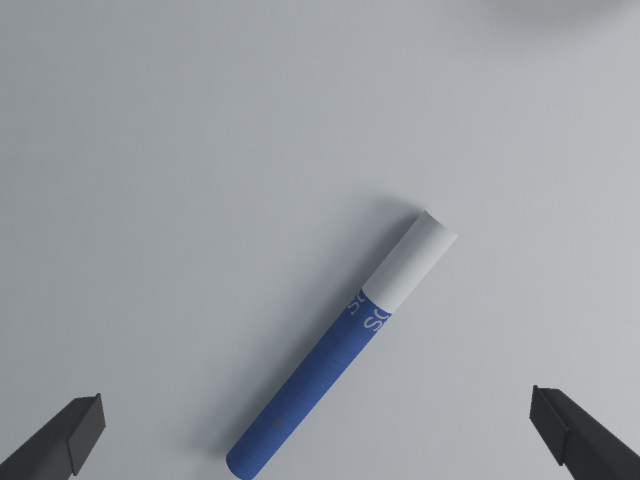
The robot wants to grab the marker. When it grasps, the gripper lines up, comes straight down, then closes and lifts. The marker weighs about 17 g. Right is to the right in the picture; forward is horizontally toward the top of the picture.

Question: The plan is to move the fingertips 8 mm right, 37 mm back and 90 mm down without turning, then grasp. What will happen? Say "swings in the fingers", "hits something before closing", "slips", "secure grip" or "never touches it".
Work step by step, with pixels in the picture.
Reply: Open fingertips: [217, 352] and [453, 347]
Their height above the table: 6 mm
Way in: clear.
The fingers overlap it by 11 mm from their tips.
Width at the pads: 26 mm
Once gripped, the pads press on it about 5° from head-on.
Weight: about 17 g
Center of mass: [334, 352], 0 mm horizontally from the middle of where it's gripped
The pads can hold that.
Answer: secure grip
